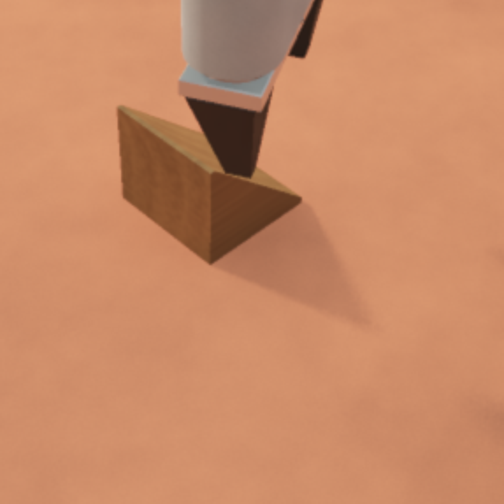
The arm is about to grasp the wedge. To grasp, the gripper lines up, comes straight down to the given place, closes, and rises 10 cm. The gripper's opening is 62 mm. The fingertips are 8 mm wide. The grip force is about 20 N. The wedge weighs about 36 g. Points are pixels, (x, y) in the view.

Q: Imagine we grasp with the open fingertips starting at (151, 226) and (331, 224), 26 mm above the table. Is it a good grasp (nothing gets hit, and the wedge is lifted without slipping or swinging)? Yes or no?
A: No
